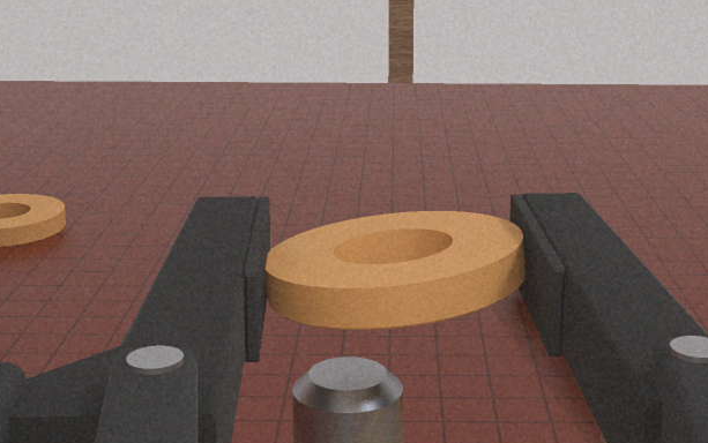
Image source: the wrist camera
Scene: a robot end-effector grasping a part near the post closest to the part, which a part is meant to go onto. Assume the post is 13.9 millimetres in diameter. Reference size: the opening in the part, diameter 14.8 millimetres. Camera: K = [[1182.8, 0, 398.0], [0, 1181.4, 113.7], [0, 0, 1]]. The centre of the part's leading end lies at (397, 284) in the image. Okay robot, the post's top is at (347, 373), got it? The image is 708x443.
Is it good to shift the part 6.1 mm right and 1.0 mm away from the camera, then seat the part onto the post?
Not yet. That move goes the wrong way. Tilt the part's rear end 6° right and 3° toward the camera, pivoting on its bottom. Shift the part 6.1 mm left and 1.0 mm away from the camera. Then guide it straight on.
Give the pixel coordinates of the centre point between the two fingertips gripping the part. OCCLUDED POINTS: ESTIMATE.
(390, 232)
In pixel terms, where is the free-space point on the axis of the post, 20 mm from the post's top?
(347, 220)
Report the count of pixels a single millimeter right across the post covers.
8.0
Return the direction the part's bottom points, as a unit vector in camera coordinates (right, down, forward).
[0.10, 0.98, 0.17]
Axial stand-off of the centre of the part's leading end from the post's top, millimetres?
12.2 mm
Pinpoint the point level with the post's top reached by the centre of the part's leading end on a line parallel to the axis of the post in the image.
(396, 376)
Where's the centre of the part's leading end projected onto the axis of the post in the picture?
(347, 281)
